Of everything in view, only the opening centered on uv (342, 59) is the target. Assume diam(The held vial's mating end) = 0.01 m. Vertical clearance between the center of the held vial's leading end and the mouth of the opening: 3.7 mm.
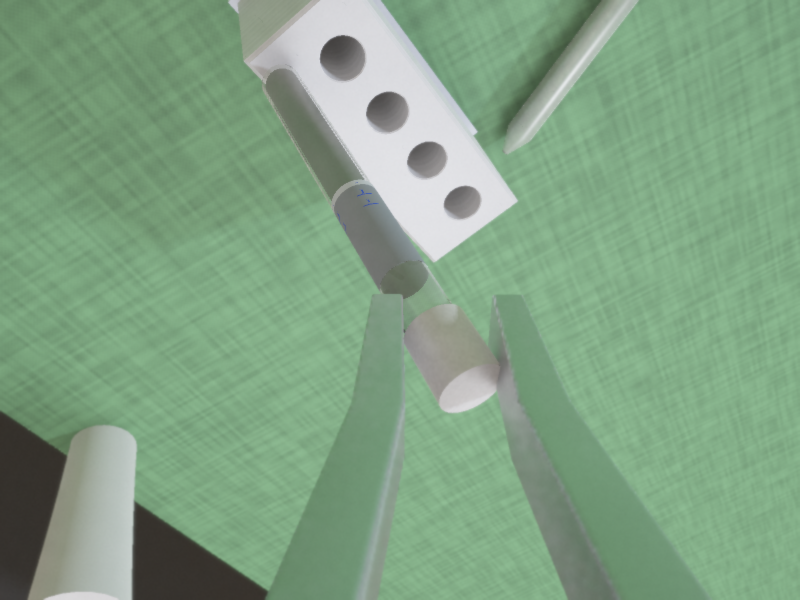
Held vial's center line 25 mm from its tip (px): (312, 133)
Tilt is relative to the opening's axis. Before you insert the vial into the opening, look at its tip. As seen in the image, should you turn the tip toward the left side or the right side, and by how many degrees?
The right side, 10 degrees
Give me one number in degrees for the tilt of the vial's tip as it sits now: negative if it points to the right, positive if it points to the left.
+10°
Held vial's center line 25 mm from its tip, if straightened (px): (288, 121)
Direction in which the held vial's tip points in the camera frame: [-0.41, -0.68, 0.61]
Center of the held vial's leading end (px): (279, 81)
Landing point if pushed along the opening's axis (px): (278, 75)
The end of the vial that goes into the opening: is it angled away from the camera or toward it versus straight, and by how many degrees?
Toward the camera, 11°
